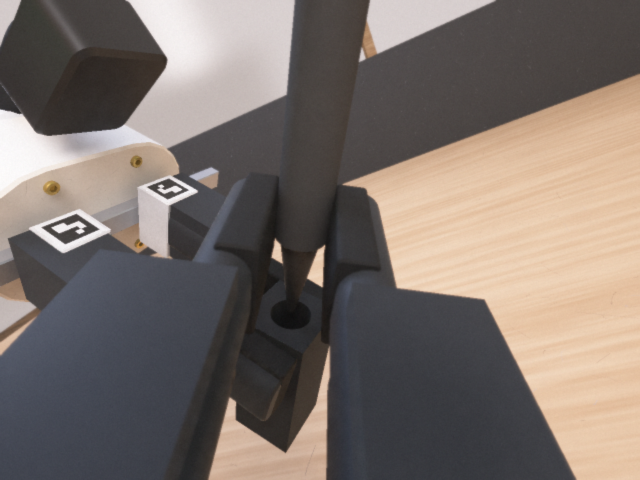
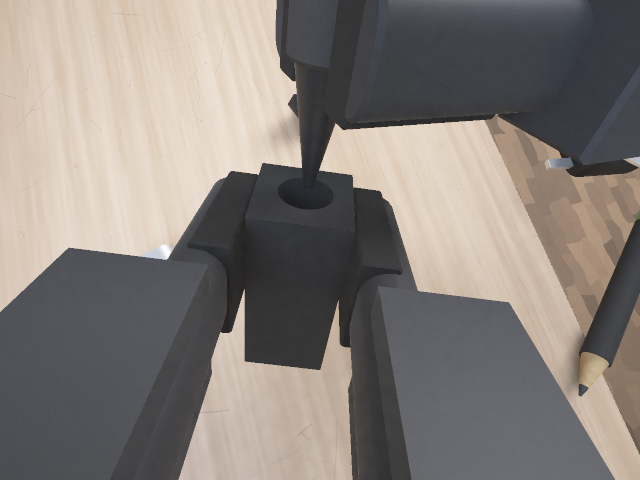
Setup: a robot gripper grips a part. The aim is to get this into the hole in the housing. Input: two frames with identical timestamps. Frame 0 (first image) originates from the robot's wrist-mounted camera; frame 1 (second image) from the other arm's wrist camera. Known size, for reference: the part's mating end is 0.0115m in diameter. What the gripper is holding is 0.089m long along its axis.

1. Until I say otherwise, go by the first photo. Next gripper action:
It's lined up and straight, so push it straight in.
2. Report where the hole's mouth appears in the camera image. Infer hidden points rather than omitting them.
(291, 313)
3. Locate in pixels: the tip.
(290, 310)
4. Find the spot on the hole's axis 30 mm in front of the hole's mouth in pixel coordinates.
(301, 236)
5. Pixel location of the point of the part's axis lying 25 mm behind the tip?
(299, 245)
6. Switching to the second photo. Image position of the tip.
(308, 186)
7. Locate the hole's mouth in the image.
(305, 192)
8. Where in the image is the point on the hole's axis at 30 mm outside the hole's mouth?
(323, 56)
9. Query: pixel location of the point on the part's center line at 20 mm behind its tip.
(319, 100)
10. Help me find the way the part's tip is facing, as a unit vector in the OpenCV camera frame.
[-0.12, 0.75, 0.65]
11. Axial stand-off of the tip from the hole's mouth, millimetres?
1.9 mm
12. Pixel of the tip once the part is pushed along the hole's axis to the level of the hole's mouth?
(307, 193)
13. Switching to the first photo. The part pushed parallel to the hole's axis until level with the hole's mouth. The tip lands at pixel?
(290, 314)
